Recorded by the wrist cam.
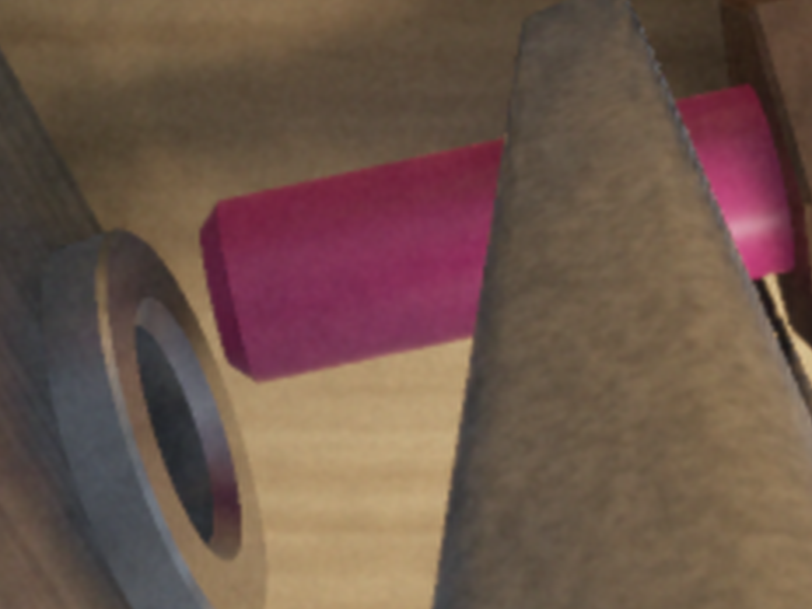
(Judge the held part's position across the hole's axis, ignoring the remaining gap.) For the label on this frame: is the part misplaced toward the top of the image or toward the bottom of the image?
Top
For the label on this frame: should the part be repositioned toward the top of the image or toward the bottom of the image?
Bottom
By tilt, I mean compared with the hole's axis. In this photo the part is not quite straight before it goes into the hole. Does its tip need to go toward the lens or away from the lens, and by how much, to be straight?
Away from the lens, 9°
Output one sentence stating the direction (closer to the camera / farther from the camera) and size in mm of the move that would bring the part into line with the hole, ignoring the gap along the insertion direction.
Move it 7.4 mm closer to the camera.
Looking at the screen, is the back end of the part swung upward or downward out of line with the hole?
downward
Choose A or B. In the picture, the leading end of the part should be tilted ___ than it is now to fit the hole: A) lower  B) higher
A
